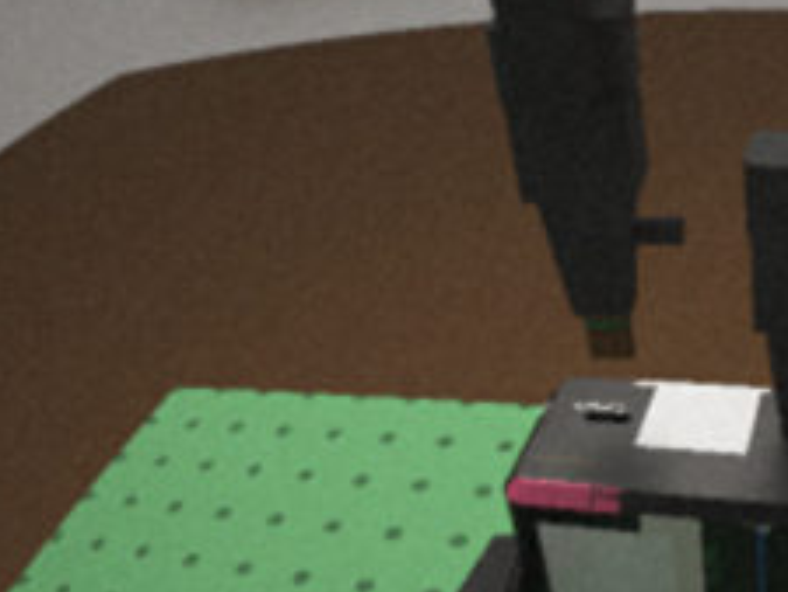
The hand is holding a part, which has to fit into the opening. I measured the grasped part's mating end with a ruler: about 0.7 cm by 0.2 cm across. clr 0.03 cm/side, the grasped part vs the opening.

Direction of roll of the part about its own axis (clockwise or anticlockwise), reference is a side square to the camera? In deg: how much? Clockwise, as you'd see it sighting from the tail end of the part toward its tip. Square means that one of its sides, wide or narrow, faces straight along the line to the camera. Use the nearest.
Hard to tell from this view: somewhere between 27° clockwise and 4° anticlockwise. A closer look or another angle would help.

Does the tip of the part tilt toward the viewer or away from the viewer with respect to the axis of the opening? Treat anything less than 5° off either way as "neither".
neither

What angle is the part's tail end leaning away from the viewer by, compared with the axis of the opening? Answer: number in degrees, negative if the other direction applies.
-4

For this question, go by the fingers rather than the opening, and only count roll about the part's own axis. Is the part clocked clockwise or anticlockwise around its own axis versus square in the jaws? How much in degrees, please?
Hard to tell from this view: probably between 9° clockwise and 22° anticlockwise. I'd look again from closer, or from another side.

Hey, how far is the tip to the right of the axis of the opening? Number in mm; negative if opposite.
1.9

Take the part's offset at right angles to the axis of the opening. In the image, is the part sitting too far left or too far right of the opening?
Right

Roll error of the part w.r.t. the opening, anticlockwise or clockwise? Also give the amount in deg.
Unclear from this view: somewhere between 15° clockwise and 17° anticlockwise. I'd look again from closer, or from another side.
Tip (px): (612, 355)
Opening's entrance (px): (607, 417)
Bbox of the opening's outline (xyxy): [583, 411, 632, 423]
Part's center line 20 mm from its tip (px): (594, 237)
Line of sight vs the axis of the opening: 55°
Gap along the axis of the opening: 11.0 mm
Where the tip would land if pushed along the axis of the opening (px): (620, 416)
